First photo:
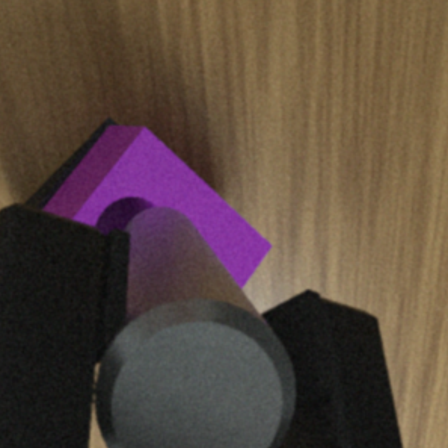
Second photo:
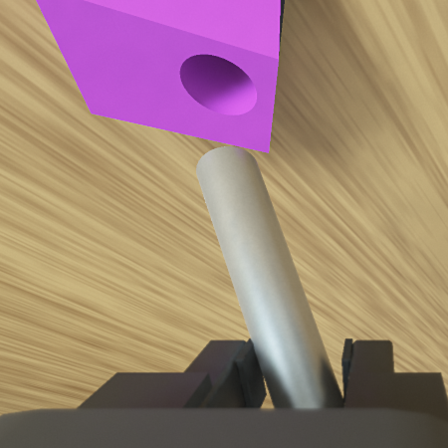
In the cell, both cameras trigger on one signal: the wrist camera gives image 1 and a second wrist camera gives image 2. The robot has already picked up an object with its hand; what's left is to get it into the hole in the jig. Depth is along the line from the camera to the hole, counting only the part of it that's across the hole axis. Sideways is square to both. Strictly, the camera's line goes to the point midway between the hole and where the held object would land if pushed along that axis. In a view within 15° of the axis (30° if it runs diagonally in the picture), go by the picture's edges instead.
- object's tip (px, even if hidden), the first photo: x=160, y=244
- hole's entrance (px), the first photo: x=130, y=235
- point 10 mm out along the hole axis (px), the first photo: x=142, y=241
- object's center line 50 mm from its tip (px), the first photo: x=170, y=287
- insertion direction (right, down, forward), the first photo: [-0.43, -0.14, 0.89]
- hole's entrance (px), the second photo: x=219, y=87
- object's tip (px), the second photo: x=226, y=167
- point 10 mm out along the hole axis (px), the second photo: x=218, y=114
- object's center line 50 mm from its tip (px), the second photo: x=271, y=294
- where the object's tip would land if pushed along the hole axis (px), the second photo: x=229, y=92
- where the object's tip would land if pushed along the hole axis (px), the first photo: x=125, y=226
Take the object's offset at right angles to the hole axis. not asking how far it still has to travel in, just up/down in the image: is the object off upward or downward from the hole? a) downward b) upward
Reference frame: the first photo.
b
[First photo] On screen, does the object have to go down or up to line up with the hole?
Down
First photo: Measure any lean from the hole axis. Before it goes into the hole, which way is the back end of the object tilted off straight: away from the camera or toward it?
The back end is tilted 20° toward the camera.
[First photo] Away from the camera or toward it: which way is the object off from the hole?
toward
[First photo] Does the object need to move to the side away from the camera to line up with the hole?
Yes
